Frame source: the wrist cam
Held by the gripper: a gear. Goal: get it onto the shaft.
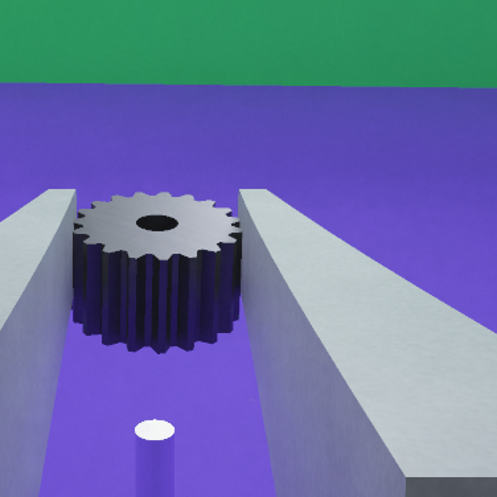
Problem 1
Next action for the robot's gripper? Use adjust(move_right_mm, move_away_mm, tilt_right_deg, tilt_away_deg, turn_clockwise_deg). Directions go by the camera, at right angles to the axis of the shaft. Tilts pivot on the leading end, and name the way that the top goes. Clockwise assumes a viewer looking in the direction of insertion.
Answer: adjust(-0.1, -0.9, -1, 5, 0)

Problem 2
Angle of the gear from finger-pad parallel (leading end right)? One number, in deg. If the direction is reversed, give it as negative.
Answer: -1

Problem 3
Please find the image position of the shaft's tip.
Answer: (154, 429)

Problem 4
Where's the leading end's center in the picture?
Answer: (155, 310)

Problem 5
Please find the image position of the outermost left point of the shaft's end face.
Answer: (135, 429)

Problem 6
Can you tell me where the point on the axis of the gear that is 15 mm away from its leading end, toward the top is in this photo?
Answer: (156, 231)

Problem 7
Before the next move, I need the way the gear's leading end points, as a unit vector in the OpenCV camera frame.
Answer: [-0.02, 0.97, 0.24]

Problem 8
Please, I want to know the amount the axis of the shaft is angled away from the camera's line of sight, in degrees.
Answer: 61°

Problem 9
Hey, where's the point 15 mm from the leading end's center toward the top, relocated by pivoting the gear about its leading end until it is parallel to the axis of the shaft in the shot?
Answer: (155, 228)

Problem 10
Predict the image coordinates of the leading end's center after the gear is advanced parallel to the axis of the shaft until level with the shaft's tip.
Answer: (155, 427)
